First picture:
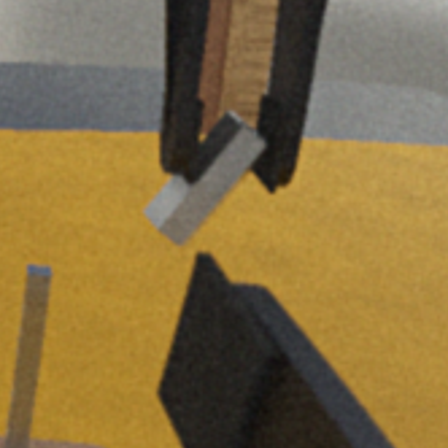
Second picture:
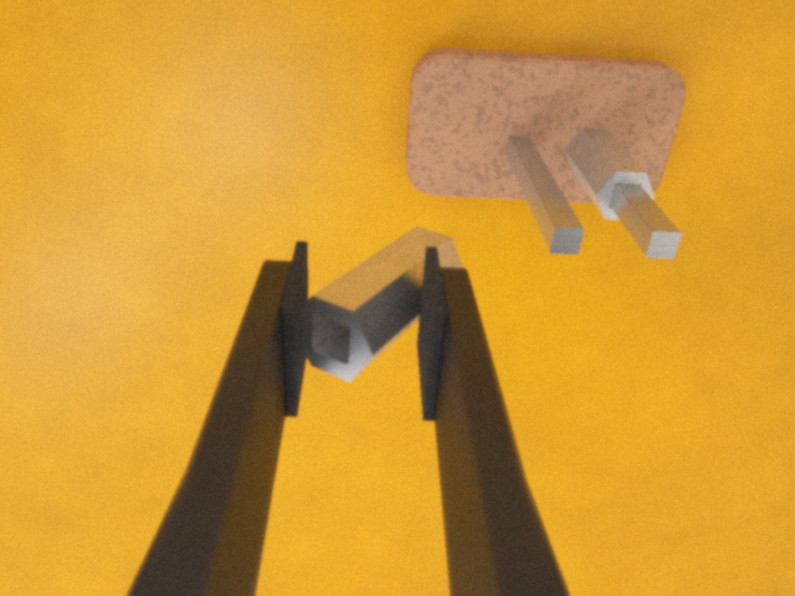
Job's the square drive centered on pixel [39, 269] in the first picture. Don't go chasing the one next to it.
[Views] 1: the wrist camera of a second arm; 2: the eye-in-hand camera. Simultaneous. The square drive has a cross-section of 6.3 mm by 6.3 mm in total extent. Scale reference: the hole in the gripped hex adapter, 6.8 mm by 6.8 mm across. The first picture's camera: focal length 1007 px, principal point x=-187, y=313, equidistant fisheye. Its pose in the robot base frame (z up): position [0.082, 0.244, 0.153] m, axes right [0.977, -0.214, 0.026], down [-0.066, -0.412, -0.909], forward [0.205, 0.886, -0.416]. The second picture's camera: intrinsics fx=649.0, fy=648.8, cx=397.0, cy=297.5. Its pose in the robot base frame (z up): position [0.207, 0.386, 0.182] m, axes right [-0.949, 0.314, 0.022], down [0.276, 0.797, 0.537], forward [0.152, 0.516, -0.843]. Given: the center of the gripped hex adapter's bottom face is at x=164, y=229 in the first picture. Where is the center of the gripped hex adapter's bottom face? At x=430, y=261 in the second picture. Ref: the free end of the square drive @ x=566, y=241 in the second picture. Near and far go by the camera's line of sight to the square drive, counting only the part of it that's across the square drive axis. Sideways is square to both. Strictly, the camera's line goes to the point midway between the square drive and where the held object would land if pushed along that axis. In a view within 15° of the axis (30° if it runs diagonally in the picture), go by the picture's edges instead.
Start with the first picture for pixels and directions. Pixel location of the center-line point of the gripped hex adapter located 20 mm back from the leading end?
x=215, y=168
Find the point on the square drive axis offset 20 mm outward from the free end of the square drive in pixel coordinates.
x=47, y=194
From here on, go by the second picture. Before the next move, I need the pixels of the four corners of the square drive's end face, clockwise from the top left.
x=555, y=226, x=584, y=228, x=578, y=254, x=549, y=253
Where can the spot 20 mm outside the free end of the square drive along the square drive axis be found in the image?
x=592, y=290
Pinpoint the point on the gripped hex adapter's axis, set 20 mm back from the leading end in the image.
x=376, y=304
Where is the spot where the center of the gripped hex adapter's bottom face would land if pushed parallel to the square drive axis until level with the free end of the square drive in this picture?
x=426, y=227
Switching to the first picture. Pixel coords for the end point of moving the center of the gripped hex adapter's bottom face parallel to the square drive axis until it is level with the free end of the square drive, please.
x=156, y=283
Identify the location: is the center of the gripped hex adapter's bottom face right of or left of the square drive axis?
right
